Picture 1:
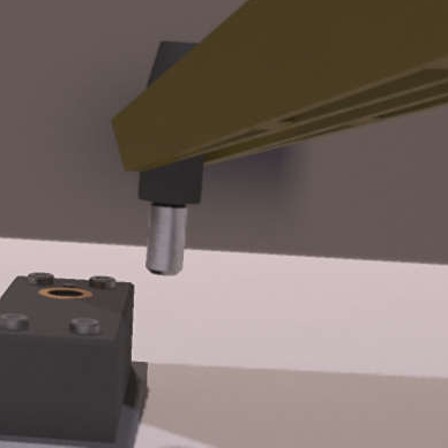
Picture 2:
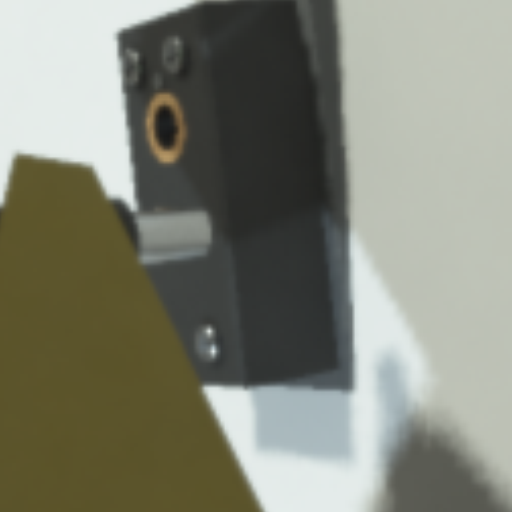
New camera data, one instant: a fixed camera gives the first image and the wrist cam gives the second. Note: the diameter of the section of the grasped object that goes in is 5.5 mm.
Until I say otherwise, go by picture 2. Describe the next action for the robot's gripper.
Shift the grasped object 12.3 mm up in the image and 15.9 mm farther from the camera. Then guide it straight in.
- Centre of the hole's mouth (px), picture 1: (65, 293)
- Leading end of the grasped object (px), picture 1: (163, 273)
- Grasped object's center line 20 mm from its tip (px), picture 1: (173, 139)
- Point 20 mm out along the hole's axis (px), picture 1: (70, 169)
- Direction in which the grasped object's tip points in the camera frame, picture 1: [-0.06, 0.99, 0.09]
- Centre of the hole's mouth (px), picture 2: (165, 127)
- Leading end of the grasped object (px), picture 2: (203, 231)
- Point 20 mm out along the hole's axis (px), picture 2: (17, 139)
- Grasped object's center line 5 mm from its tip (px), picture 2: (164, 235)
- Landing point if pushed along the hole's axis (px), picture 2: (250, 224)
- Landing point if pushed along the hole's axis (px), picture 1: (161, 315)
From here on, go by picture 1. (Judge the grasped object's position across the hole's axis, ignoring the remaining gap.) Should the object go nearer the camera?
No
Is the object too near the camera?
Yes
